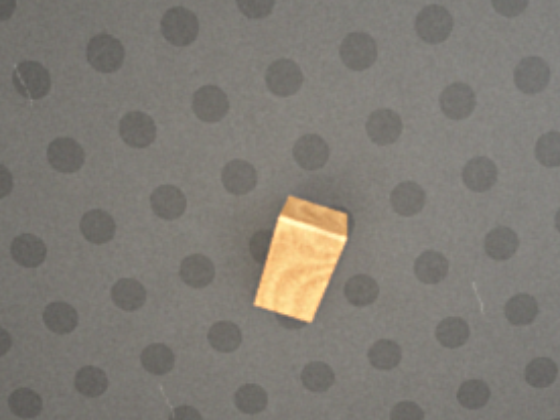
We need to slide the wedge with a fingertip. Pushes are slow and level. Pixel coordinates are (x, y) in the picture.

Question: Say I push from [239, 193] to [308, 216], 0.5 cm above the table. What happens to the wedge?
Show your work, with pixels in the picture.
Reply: In the picture, it goes mostly right.
The center of mass is at [303, 252]. Projected to the push's height, it's at [304, 246].
The push's line passes above the center of mass.
Pushing right, above the center of mass, turns it clockwise.
Answer: It slides, and turns clockwise by about 45° (seen from above).
